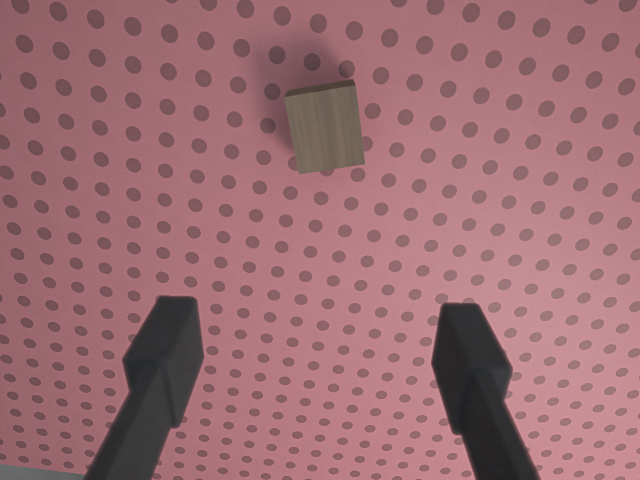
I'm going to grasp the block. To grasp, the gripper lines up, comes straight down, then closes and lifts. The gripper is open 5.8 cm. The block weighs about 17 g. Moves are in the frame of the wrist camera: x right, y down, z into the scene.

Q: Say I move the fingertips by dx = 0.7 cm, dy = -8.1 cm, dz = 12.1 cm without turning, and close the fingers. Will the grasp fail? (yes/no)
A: no

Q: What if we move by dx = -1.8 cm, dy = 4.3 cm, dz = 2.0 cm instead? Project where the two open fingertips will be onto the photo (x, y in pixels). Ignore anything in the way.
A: (159, 462) and (357, 467)

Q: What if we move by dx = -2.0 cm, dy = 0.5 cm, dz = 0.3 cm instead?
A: (124, 345) and (351, 350)

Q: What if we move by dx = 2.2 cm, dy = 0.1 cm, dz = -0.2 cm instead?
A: (291, 334) and (530, 340)

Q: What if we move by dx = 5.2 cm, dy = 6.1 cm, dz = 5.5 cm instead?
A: (381, 464) and (537, 467)

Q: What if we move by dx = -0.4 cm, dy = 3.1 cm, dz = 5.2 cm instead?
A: (227, 385) and (386, 389)

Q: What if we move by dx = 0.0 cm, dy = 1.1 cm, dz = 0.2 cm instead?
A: (203, 369) and (432, 375)

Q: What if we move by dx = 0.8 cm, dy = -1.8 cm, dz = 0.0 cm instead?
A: (235, 255) and (469, 261)

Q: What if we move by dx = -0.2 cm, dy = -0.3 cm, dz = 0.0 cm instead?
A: (192, 315) and (426, 321)
